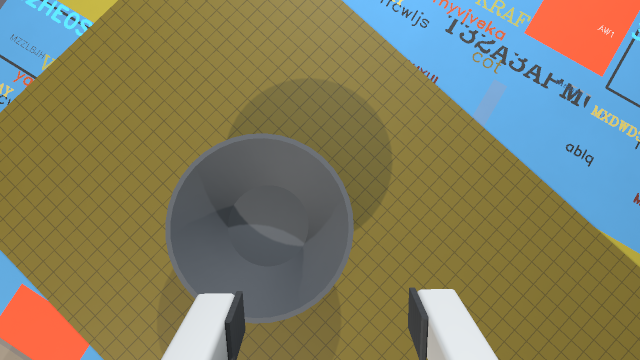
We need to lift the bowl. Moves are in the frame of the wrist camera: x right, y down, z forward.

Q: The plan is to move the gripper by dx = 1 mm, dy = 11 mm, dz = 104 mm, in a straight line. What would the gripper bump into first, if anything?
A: Nothing

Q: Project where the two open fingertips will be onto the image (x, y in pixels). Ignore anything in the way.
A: (279, 271) and (371, 269)
